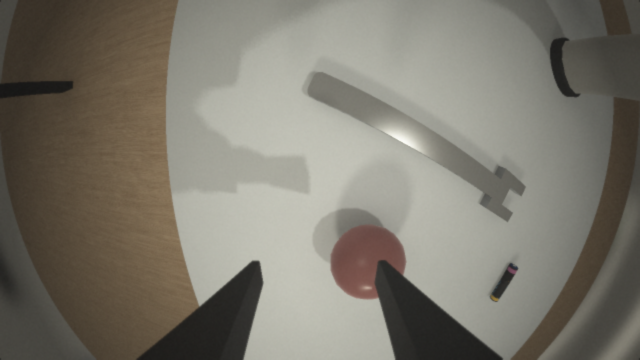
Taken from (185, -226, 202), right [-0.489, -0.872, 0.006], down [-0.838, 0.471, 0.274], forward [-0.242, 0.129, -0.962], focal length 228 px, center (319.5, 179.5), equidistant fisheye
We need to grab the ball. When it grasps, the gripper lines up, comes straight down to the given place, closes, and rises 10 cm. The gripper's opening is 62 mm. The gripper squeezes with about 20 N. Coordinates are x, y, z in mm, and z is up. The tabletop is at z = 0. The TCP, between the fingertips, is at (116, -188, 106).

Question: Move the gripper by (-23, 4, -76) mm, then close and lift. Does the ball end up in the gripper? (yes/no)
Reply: no

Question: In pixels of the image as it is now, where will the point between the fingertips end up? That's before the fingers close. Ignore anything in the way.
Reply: (327, 237)

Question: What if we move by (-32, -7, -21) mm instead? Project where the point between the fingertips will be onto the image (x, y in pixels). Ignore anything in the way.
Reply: (351, 281)

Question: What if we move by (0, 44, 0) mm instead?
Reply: (254, 298)
